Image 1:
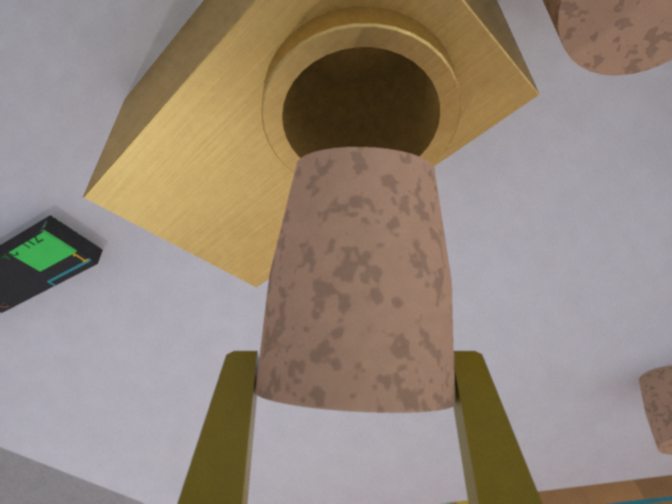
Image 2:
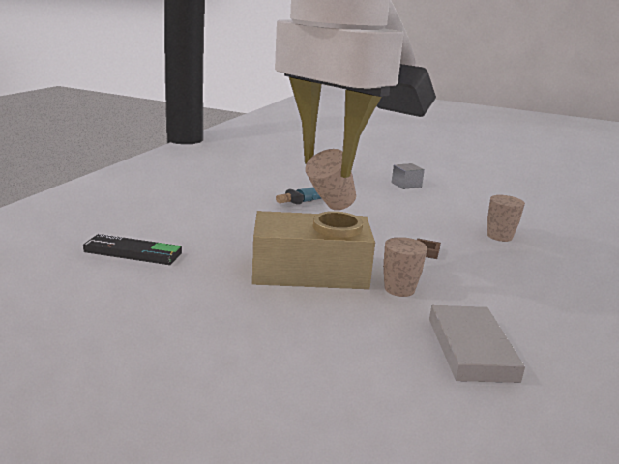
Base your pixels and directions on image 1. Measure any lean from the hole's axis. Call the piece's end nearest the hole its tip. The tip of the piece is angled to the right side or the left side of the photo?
It is angled to the right side.
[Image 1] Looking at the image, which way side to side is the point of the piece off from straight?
Right
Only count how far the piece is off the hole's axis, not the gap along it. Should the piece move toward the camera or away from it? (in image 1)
away
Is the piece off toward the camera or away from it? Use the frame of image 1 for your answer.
toward
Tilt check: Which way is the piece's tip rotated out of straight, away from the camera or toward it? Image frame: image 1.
The tip is rotated 32° toward the camera.
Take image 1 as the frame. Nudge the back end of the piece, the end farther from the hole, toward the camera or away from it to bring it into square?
Toward the camera
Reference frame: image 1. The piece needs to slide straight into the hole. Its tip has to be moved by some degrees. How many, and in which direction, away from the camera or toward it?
32 degrees, away from the camera.
